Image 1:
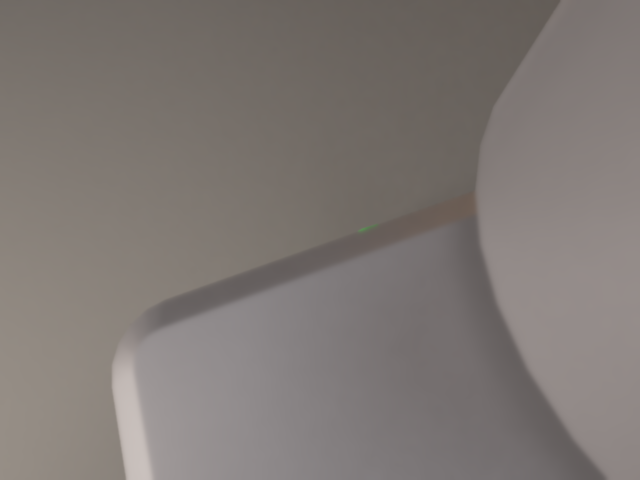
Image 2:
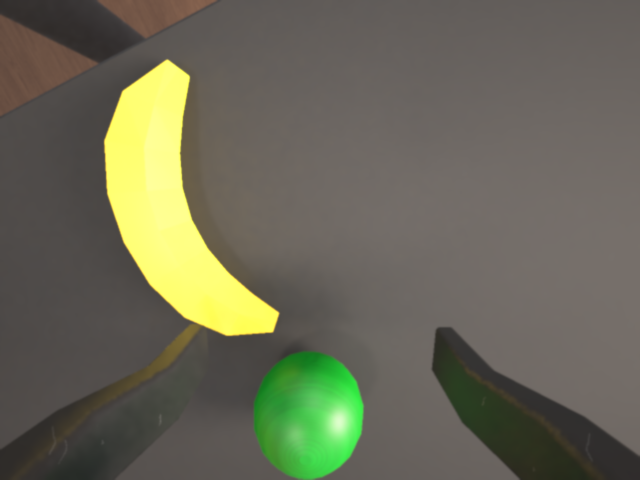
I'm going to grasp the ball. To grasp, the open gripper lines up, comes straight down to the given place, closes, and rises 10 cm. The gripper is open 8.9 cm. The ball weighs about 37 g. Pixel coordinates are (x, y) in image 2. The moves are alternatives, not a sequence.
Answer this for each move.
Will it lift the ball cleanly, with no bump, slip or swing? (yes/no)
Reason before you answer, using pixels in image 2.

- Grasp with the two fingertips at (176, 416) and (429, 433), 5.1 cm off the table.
Way in: clear.
Between the pads: nothing. They close 0.4 cm short of it.
Answer: no

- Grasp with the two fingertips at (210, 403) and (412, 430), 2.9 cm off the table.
Way in: clear.
The fingers overlap it by 1.9 cm from their tips.
Width at the pads: 4.7 cm
Once gripped, the pads press on it about 10° from head-on.
Weight: about 37 g
Center of mass: (308, 409), 0.1 cm horizontally from the middle of where it's gripped
The pads can hold that.
Answer: yes

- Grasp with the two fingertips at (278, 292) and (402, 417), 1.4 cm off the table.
Way in: clear.
The fingers overlap it by 3.0 cm from their tips.
They only catch its edge, so the first finger pushes it aside.
Answer: no
